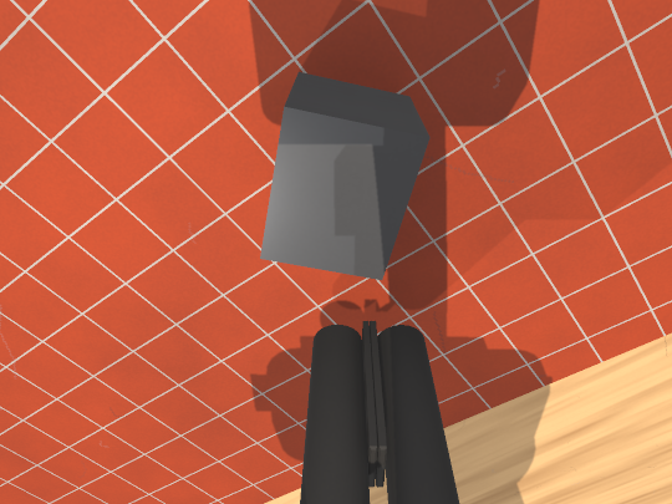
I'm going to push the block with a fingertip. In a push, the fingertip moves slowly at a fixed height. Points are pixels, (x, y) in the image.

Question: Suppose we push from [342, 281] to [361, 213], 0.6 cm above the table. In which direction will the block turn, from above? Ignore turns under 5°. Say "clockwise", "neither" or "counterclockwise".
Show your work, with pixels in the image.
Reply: In the image, it goes mostly up.
The center of mass is at [339, 172]. Projected to the push's height, it's at [339, 159].
The push's line passes right of the center of mass.
Pushing up, right of the center of mass, turns it counterclockwise.
Answer: counterclockwise
